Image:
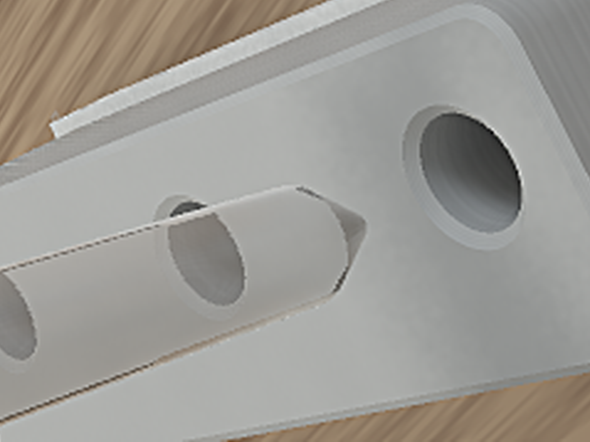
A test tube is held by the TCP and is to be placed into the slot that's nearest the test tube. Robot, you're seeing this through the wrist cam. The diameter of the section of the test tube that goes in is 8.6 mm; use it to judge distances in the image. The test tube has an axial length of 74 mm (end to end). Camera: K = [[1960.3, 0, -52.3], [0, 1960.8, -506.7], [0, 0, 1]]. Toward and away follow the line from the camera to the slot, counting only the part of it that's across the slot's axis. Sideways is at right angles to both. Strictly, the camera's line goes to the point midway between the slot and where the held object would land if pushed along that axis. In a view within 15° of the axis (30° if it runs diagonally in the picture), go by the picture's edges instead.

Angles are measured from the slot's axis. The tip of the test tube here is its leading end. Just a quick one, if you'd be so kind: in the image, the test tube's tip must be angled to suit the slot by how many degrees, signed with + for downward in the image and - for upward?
-7°
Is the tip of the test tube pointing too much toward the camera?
No
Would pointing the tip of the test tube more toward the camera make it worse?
No
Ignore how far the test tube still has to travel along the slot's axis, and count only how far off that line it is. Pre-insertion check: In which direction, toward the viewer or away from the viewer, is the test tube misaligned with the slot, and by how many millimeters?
Away from the viewer, 2.1 mm
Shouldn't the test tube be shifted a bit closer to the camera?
Yes
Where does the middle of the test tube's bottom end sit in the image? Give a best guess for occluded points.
(355, 226)
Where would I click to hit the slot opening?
(462, 177)
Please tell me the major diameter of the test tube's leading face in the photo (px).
30
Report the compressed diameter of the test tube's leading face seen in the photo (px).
23
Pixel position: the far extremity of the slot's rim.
(426, 199)
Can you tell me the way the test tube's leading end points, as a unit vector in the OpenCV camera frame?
[0.69, 0.09, 0.71]
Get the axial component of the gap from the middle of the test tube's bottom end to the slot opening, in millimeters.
10.5
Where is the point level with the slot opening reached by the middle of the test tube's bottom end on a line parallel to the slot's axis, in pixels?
(438, 175)
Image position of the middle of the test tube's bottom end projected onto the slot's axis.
(378, 228)
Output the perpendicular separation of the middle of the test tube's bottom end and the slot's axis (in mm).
2.4
